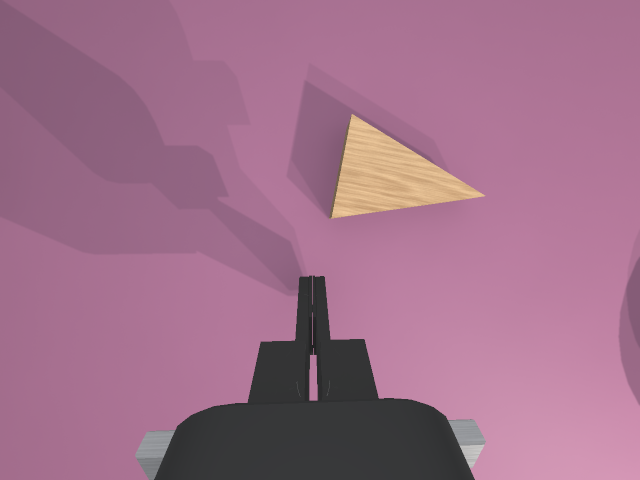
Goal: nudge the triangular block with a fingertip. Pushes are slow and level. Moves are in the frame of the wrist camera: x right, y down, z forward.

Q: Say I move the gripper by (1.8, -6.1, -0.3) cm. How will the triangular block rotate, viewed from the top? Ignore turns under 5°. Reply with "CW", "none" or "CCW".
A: CW
